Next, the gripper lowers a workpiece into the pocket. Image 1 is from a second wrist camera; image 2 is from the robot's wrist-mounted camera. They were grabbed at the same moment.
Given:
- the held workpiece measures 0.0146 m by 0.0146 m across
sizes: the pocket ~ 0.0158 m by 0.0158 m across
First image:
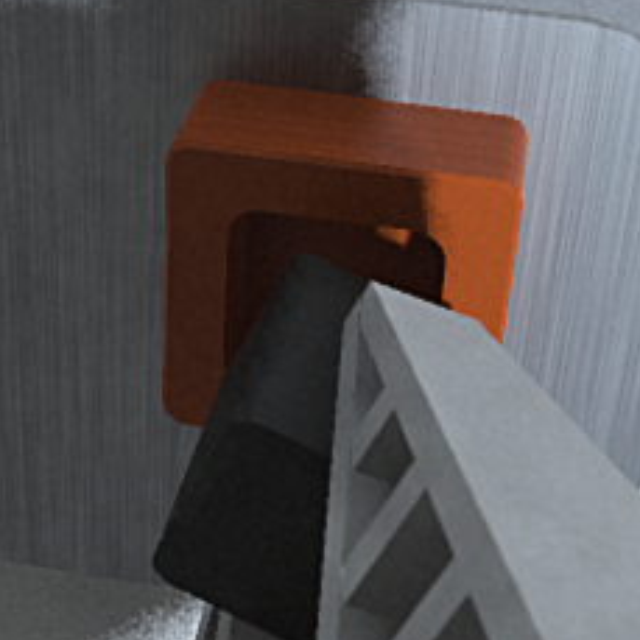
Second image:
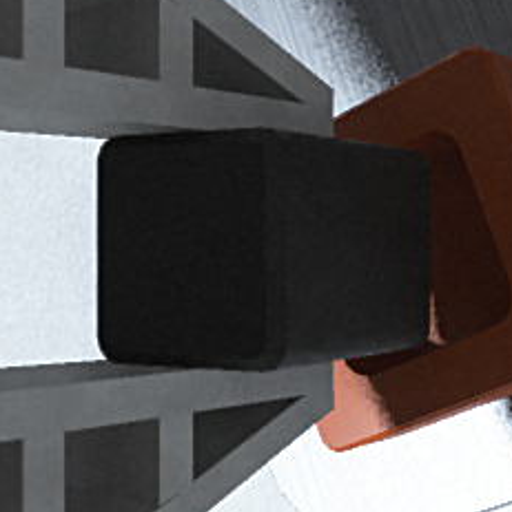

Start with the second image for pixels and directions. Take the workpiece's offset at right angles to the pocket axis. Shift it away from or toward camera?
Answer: Toward

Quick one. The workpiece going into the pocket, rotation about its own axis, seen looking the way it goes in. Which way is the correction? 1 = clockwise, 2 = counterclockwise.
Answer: 2

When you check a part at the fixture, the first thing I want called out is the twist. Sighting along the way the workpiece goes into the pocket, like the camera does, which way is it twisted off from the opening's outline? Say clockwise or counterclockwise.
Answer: clockwise

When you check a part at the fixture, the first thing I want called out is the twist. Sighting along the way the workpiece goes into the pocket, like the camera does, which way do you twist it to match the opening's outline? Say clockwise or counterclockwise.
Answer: counterclockwise
